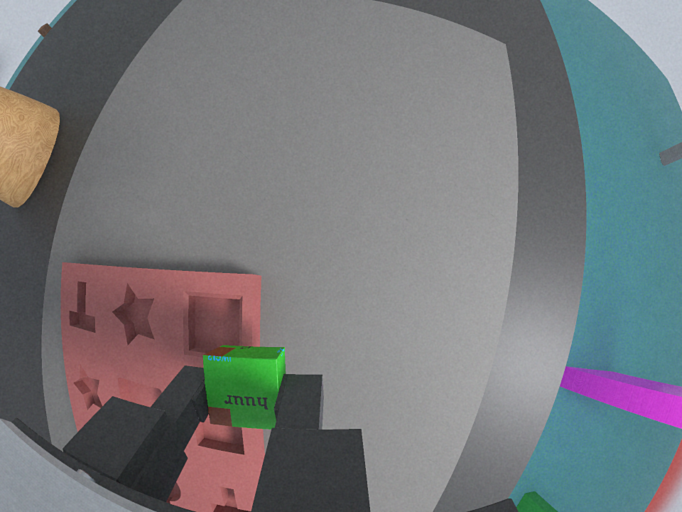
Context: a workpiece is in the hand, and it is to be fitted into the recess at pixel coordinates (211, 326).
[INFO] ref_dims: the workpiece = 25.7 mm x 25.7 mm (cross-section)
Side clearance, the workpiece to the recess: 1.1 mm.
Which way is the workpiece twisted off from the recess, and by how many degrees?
Counterclockwise, 3°
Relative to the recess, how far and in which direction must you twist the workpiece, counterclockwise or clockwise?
Twist it 3° clockwise.
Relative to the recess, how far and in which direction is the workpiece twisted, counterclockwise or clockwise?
It's twisted 3° counterclockwise.
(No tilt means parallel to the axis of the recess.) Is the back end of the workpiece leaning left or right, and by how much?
Right, 3°
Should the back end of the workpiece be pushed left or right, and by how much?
Left, 3°
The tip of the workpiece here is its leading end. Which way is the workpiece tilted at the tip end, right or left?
Left
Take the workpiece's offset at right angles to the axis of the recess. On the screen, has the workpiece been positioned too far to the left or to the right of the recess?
It has been positioned too far to the right.
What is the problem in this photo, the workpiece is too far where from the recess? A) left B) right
B
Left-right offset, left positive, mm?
-26 mm
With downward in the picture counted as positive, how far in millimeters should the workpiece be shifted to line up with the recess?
-17 mm
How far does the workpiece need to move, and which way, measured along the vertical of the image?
17 mm toward the top
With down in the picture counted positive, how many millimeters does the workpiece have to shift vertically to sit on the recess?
-17 mm
